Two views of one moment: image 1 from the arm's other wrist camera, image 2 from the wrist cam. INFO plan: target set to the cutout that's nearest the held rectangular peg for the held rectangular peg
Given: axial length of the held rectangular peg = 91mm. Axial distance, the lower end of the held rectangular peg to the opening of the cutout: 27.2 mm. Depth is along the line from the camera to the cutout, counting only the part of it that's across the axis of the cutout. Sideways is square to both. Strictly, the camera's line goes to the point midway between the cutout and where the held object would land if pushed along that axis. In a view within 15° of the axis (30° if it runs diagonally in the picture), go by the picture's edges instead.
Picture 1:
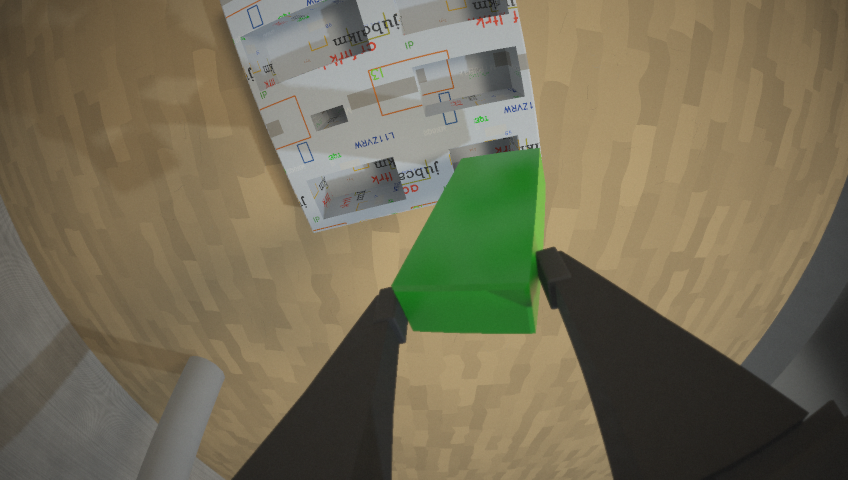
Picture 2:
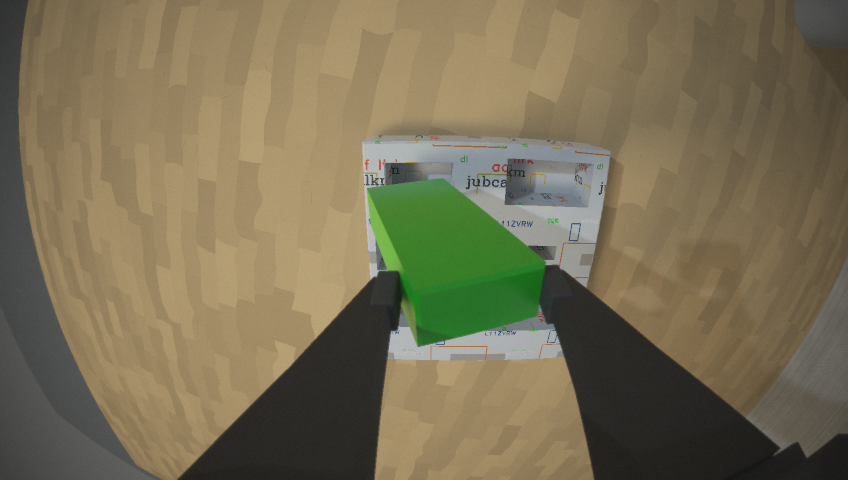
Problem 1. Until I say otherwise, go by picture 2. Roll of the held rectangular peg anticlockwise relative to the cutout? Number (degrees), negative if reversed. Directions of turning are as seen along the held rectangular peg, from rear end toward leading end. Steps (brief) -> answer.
Across its leading end, its midline runs from (370, 205) to (440, 195)
Matched to the cutout, that would run from (370, 203) to (440, 197)
So it's rolled about 3° anticlockwise
=> 3
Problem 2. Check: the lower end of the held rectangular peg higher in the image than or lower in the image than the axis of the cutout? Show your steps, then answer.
Leading end at (406, 200), cutout at (419, 180)
Gap along the axis ≈ 27.2 mm
Pushed straight in, it lands at (410, 186)
Its miss has a component of 6.4 px toward the bottom of the picture
Scale that way ≈ 1.72 px/mm
Offset = 6.4 / 1.72 = 3.7 mm
=> Lower
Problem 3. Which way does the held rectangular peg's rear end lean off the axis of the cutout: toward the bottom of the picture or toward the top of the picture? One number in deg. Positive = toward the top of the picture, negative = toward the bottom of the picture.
-1
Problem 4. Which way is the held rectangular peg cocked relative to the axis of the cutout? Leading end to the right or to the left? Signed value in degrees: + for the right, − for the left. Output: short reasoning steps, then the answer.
Leading end at (406, 200)
50 mm back along its center line: (437, 243)
If it were straight, that would be at (394, 242)
The difference has a component of 42.6 px to the right
At about 2.78 px/mm, that's 42.6 / 2.78 = 15.3 mm
Its rear end leans asin(15.3 / 50) = 18° that way, so its leading end points to the left
=> -18
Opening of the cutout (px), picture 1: (486, 158)
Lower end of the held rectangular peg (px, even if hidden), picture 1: (504, 170)
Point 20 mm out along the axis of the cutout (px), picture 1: (492, 173)
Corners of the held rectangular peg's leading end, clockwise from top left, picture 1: (464, 159), (537, 149), (542, 181), (473, 189)
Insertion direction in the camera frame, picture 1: [0.00, -0.56, 0.83]
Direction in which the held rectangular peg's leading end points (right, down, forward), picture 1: [0.30, -0.58, 0.76]
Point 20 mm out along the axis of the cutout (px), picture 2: (417, 189)
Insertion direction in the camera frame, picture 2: [0.04, -0.40, 0.92]
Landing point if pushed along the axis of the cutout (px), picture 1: (493, 150)
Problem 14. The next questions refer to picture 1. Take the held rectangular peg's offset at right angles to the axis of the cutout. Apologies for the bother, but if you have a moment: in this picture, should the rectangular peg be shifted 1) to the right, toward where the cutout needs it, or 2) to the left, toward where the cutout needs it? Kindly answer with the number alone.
2
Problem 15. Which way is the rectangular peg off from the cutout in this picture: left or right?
right
